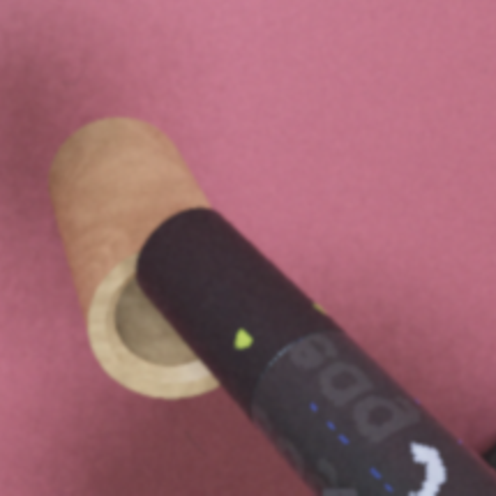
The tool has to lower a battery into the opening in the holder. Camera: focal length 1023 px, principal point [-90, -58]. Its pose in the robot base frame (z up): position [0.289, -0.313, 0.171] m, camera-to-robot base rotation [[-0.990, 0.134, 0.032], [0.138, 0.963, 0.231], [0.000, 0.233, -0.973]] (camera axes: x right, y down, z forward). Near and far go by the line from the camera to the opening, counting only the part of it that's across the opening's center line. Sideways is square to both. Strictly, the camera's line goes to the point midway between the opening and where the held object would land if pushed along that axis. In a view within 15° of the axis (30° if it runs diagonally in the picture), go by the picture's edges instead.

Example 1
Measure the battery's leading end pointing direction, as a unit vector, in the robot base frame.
[0.32, -0.17, -0.93]
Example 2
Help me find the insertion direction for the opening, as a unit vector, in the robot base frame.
[0.00, 0.00, -1.00]
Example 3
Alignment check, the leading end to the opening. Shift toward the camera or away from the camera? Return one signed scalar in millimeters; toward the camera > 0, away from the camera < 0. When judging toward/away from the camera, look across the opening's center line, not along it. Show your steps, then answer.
Leading end at [181, 253], opening at [176, 321]
Gap along the axis ≈ 10.0 mm
Pushed straight in, it lands at [163, 214]
Its miss has a component of 103.6 px toward the camera
Scale that way ≈ 6.42 px/mm
Offset = 103.6 / 6.42 = 16.1 mm
Answer: -16.1
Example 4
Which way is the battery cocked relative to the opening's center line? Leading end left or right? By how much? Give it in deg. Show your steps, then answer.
Leading end at [181, 253]
30 mm back along its center line: [350, 430]
If it were straight, that would be at [259, 412]
The difference has a component of 76.6 px right
At about 10.04 px/mm, that's 76.6 / 10.04 = 7.6 mm
Its rear end leans asin(7.6 / 30) = 15° that way, so its leading end points left
Answer: 15° left
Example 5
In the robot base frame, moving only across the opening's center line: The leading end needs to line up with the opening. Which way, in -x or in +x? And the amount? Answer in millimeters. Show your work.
Move right ≈ -4.4 mm, along [-0.96, -0.29, 0.00]
Move away from the camera ≈ 16.1 mm, along [-0.29, 0.96, 0.00]
x: -4.4 × -0.96 + 16.1 × -0.29 = -0.4 mm
Answer: 0.4 mm -x
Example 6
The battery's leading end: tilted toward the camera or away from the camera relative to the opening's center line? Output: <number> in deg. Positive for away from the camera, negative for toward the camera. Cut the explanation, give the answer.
-15
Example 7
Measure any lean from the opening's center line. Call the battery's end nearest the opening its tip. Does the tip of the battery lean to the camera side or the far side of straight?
It leans to the camera side, by 15°.
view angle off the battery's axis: 51°
